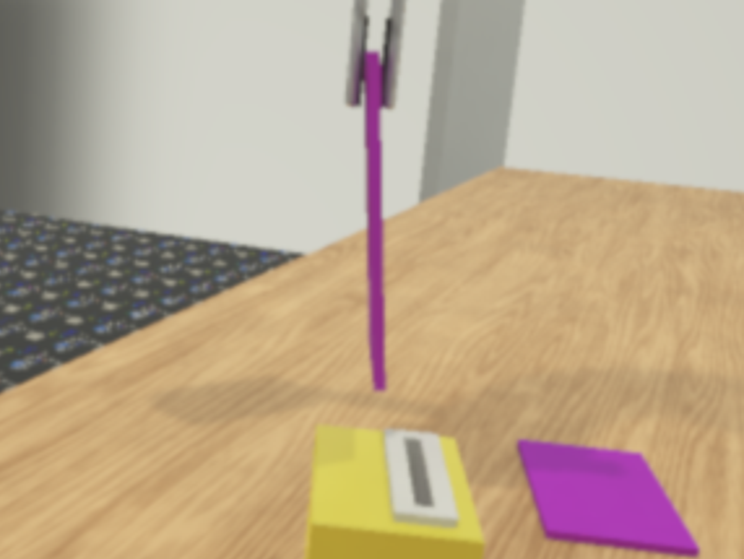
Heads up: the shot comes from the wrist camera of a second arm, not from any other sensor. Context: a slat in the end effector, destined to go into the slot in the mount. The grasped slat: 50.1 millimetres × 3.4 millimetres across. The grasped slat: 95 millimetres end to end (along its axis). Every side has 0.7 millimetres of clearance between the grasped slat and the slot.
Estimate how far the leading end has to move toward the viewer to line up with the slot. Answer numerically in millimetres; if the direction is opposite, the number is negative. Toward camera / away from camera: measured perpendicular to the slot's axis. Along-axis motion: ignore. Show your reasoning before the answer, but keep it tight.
Leading end at (376, 369), slot at (418, 468)
Gap along the axis ≈ 14.8 mm
Pushed straight in, it lands at (371, 415)
Its miss has a component of 47.1 px away from the viewer
Scale that way ≈ 1.14 px/mm
Offset = 47.1 / 1.14 = 41.3 mm
Answer: 41.3
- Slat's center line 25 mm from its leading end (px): (375, 289)
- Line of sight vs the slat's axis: 75°
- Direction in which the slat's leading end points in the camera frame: [0.05, 0.98, 0.20]
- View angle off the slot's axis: 70°
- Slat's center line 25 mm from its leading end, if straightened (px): (385, 289)
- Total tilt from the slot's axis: 7°
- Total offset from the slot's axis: 43.9 mm
